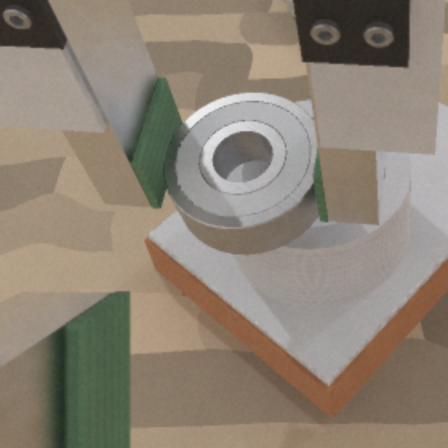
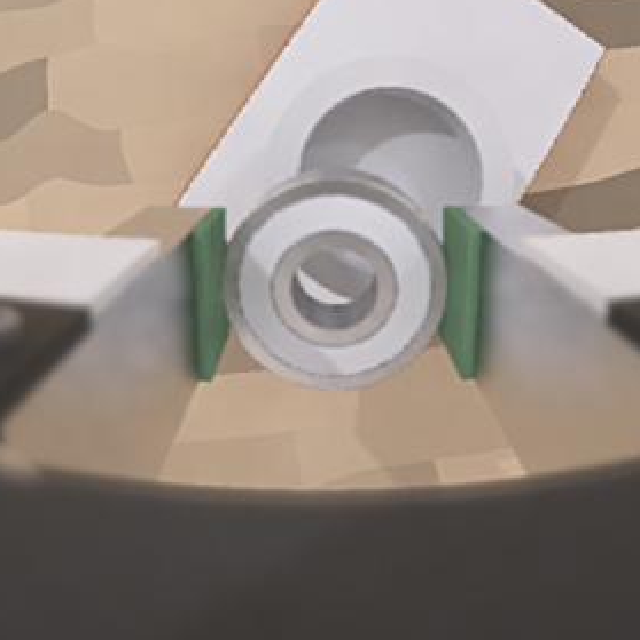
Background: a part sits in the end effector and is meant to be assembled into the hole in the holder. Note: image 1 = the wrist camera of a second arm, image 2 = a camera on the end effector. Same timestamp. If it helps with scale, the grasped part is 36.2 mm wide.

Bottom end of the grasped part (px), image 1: x=253, y=185
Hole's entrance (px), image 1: x=313, y=168
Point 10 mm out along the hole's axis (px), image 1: x=310, y=142
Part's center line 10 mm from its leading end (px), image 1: x=244, y=162
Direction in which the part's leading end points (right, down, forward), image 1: [0.11, 0.56, 0.82]
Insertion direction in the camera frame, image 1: [0.05, 0.67, 0.74]
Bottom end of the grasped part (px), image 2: x=335, y=268
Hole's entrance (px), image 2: x=391, y=180
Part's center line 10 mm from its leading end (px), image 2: x=334, y=285
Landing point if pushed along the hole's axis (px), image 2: x=334, y=260
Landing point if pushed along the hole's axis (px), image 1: x=258, y=213

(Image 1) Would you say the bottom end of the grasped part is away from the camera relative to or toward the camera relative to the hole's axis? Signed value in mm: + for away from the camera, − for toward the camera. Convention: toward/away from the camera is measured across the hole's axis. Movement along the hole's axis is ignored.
-11.9

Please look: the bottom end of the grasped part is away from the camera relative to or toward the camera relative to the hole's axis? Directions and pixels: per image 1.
Toward

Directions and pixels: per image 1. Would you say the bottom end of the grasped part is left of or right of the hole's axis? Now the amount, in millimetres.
Left, 15.1 mm

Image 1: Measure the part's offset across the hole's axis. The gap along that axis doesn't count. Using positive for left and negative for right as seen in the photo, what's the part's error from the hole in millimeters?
+15.1 mm

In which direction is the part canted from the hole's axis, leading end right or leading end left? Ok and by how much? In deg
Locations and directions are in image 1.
Right, 5 degrees

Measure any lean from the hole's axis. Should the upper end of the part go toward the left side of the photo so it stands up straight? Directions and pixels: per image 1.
No

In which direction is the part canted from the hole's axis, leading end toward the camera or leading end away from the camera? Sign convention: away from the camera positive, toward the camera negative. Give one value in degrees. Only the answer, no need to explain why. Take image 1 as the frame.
7
